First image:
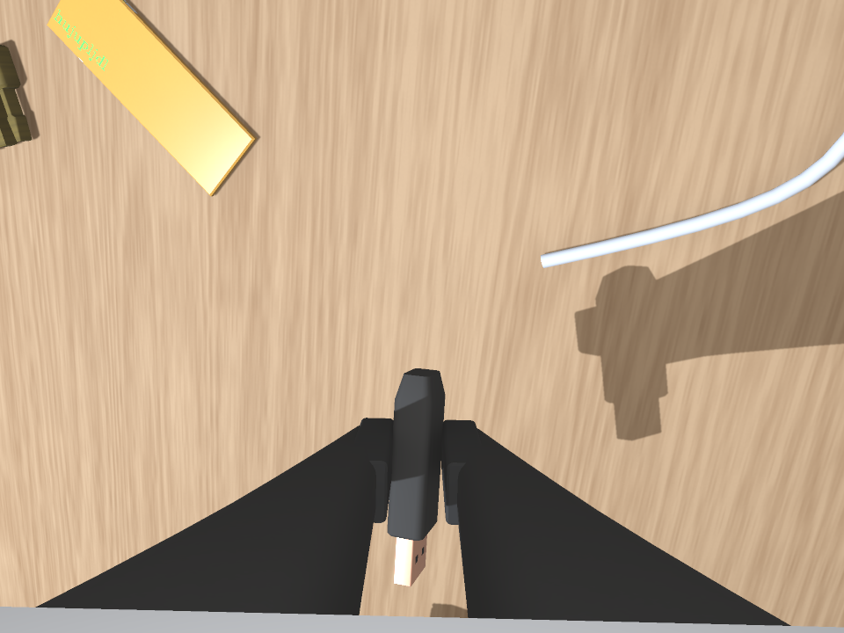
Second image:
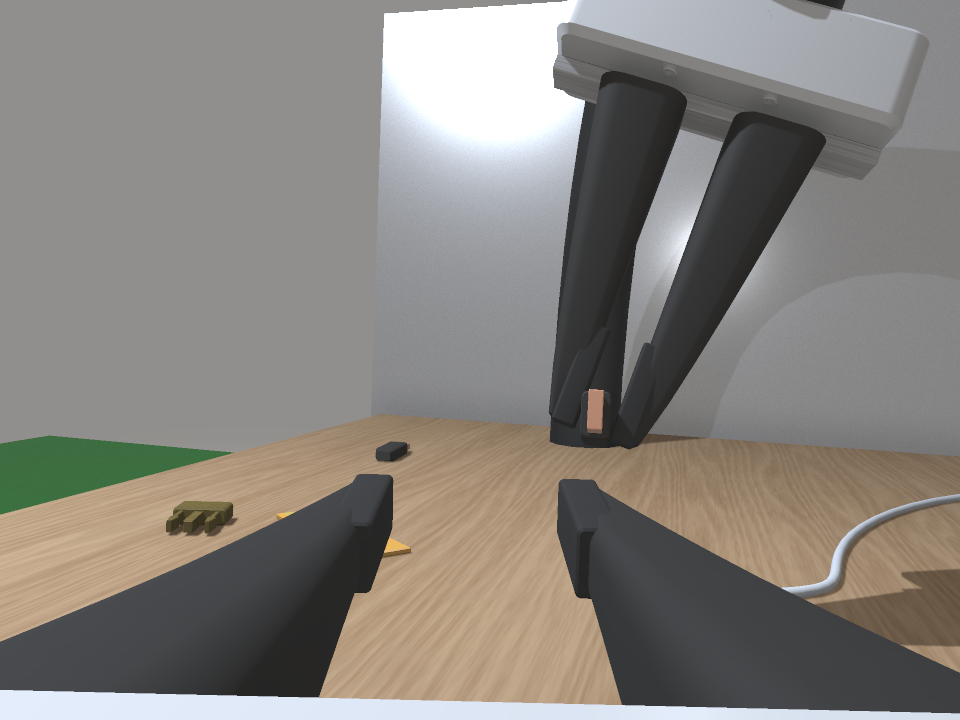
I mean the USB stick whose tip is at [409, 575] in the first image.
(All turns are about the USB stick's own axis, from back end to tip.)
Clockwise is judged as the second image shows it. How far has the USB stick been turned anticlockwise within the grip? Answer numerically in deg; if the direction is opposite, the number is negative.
+17
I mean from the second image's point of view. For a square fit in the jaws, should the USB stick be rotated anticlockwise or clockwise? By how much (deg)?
clockwise, 17°
